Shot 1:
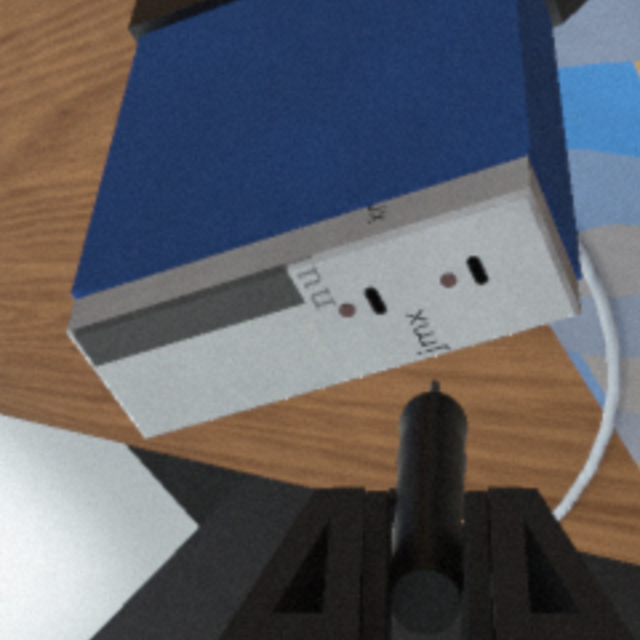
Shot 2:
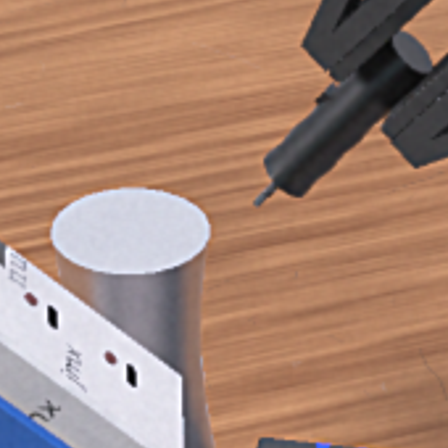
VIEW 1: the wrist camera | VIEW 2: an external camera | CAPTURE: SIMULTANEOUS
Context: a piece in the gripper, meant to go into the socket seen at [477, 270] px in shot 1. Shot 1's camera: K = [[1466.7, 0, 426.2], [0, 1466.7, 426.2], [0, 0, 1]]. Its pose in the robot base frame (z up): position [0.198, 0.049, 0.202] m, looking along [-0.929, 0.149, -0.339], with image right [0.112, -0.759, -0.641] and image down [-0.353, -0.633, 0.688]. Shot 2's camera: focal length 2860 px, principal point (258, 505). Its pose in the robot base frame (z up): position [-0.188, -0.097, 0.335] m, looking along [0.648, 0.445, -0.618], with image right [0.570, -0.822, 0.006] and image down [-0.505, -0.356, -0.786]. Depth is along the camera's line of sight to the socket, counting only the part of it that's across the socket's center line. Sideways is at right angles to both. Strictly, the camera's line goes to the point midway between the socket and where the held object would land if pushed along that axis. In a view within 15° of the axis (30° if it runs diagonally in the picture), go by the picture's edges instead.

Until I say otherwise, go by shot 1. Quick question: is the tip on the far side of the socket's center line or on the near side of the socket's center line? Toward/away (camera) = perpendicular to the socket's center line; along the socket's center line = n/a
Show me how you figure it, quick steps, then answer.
Shot 1: tip at (434, 392), socket at (477, 270)
Shot 2: tip at (258, 201), socket at (131, 375)
Let g be the gap along the axis, d the offset away from shot 1's camera, and s the offset to the right in shot 1
s ≈ -5.0 mm
In shot 1 it looks 12.3 mm out along the axis: 0.63 g + 0.78 d + 0.02 s = 12.3
In shot 2 it looks 25.9 mm out along the axis: 0.9 g - 0.43 d + 0.05 s = 25.9
Solving: g = 26.4 mm, d = -5.5 mm
=> Near side
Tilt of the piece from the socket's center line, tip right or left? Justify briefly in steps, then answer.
Tip at (434, 392)
20 mm back along its center line: (428, 540)
If it were straight, that would be at (435, 540)
The difference has a component of 7.5 px left
At about 10.7 px/mm, that's 7.5 / 10.7 = 0.7 mm
Its rear end leans asin(0.7 / 20) = 2° that way, so its tip points right
=> Right
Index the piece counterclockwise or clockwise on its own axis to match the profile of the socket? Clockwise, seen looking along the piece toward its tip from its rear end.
Counterclockwise
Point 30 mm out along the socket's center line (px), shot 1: (484, 452)
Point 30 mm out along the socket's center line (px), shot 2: (298, 226)
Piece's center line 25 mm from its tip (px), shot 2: (398, 64)
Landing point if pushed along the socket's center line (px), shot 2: (114, 331)
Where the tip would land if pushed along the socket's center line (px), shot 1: (434, 235)
